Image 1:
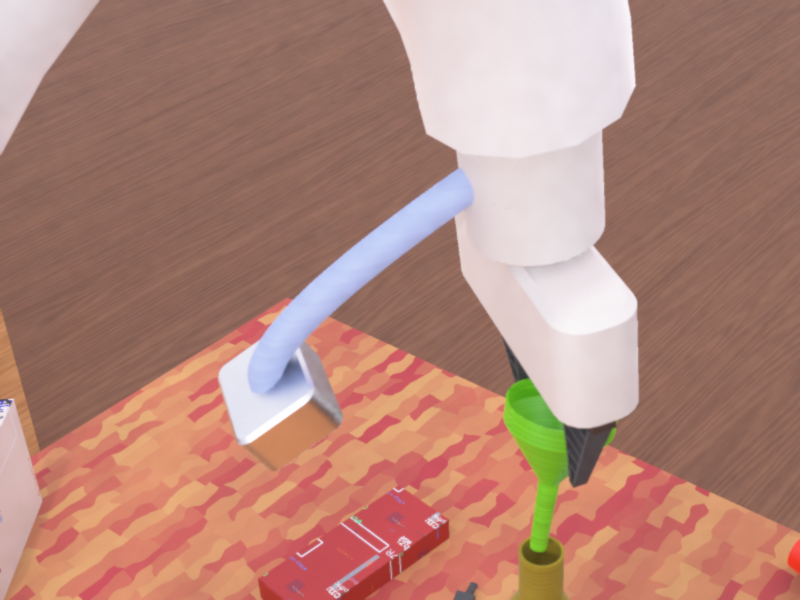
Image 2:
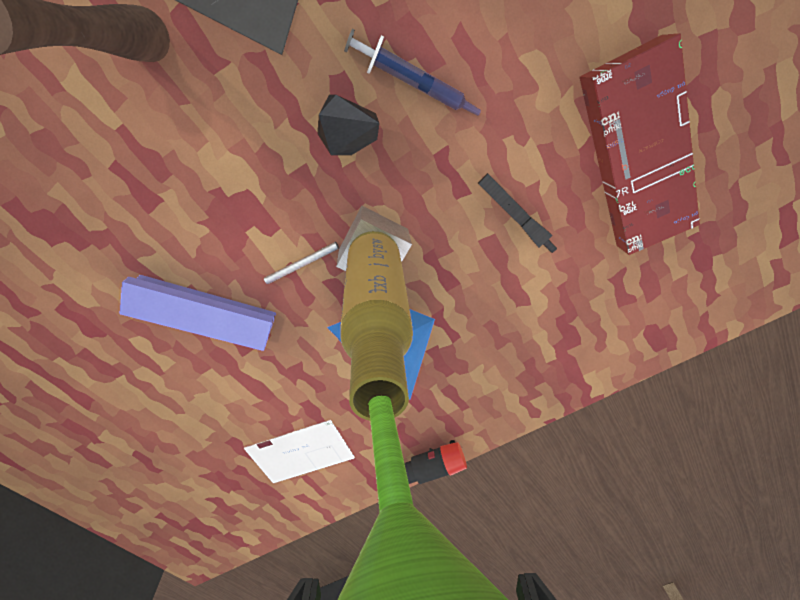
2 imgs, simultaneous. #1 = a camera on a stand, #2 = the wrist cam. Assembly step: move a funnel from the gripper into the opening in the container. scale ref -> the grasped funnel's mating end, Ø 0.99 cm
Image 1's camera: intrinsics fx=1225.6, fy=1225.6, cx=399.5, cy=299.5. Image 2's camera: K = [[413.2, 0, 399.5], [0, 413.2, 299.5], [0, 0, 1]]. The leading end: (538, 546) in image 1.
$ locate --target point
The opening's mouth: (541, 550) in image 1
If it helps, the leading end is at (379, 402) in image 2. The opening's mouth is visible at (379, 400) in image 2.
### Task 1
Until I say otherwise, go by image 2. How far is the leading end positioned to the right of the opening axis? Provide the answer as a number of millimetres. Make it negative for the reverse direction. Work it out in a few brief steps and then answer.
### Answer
Leading end at (379, 402), opening at (379, 400)
Gap along the axis ≈ 3.1 mm
Pushed straight in, it lands at (379, 396)
Its miss has a component of 0.5 px to the right
Scale that way ≈ 2.78 px/mm
Offset = 0.5 / 2.78 = 0.2 mm
So: 0.2

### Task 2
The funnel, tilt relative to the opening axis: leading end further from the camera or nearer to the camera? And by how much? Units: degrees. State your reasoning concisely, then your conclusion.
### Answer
If it were straight, the funnel would be seen about 44° from end-on
It's seen about 55° from end-on
Its back end leans 55 - 44 = 11° further from the camera, so its leading end points nearer to the camera
So: 11 degrees nearer

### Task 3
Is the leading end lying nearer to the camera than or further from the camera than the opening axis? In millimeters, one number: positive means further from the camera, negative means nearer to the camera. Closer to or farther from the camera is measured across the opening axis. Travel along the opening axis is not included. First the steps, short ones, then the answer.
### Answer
Image 2: leading end at (379, 402), opening at (379, 400)
Image 1: leading end at (538, 546), opening at (541, 550)
Let g be the gap along the axis, d the offset away from image 2's camera, and s the offset to the right in image 2
s ≈ 0.2 mm
In image 2 it looks 0.9 mm out along the axis: 0.69 g + 0.72 d = 0.9
In image 1 it looks -1.6 mm across the axis (right is positive): 0.92 d - 0.4 s = -1.6
Solving: g = 3.0 mm, d = -1.7 mm
So: -1.7
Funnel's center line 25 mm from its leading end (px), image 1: (545, 502)
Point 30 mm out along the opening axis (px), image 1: (542, 503)
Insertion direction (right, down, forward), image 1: [0.05, 0.84, 0.55]
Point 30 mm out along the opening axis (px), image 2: (381, 471)
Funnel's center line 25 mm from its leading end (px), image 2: (390, 469)
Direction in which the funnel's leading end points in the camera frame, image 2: [-0.17, -0.64, 0.75]
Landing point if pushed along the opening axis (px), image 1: (538, 551)

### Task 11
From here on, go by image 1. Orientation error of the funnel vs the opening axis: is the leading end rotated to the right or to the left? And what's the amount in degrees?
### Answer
7 degrees left
